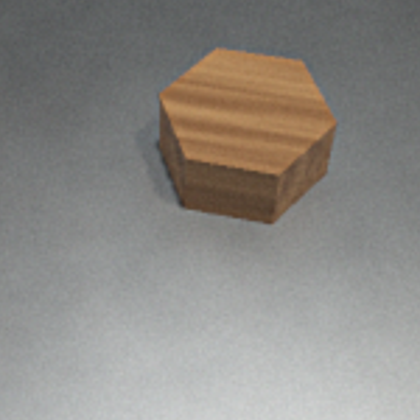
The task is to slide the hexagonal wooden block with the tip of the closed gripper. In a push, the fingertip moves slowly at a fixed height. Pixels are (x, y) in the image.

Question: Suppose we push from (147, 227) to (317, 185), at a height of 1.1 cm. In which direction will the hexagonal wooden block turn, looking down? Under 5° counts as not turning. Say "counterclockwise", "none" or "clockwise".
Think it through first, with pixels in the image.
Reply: In the image, it goes mostly right.
The center of mass is at (243, 134).
The push's line passes below the center of mass.
Pushing right, below the center of mass, turns it counterclockwise.
Answer: counterclockwise
